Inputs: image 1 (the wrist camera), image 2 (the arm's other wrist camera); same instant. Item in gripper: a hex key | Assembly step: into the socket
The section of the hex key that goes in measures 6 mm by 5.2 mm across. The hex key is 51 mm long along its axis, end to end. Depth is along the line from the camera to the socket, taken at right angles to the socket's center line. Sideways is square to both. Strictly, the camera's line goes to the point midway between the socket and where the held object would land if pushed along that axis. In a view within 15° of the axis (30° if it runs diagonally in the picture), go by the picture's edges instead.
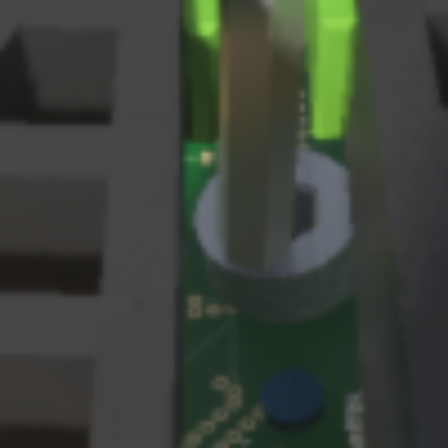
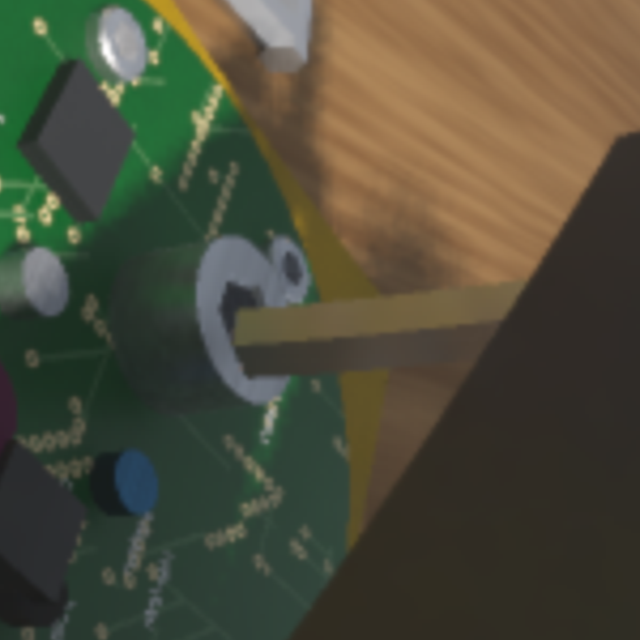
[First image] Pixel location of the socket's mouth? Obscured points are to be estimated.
[277, 211]
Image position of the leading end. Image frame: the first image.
[254, 244]
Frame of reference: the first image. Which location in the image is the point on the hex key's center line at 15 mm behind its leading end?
[257, 143]
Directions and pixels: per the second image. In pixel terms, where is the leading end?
[247, 343]
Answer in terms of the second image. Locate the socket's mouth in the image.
[247, 319]
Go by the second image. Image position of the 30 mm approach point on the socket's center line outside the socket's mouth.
[615, 235]
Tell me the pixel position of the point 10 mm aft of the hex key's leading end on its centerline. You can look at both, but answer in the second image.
[374, 333]
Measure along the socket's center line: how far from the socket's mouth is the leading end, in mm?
2.2 mm
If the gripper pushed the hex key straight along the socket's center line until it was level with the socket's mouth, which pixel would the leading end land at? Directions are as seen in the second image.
[222, 348]
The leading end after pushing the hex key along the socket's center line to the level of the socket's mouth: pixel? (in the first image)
[257, 257]
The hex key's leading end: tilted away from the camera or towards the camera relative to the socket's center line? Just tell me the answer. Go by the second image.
Towards
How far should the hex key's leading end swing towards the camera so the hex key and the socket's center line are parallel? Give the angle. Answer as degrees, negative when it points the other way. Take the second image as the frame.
-5
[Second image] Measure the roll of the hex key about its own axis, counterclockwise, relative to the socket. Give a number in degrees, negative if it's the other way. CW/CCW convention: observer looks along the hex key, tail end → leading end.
13
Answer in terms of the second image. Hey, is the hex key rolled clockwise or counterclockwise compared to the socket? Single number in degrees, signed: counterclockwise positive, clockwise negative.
13
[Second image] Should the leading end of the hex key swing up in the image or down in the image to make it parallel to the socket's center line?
Down
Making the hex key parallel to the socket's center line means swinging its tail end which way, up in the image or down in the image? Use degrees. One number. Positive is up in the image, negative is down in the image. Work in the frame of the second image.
6
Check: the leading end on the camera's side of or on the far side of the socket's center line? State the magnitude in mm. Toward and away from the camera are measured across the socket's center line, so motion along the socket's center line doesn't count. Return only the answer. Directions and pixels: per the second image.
4.4 mm to the camera's side
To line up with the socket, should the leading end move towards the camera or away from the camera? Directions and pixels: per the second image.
Away
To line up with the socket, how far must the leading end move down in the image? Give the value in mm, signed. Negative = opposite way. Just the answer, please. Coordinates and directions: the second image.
-1.8
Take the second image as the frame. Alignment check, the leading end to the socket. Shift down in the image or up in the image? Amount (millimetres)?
1.8 mm up
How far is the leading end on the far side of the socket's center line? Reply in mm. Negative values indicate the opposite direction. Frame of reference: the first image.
-4.2
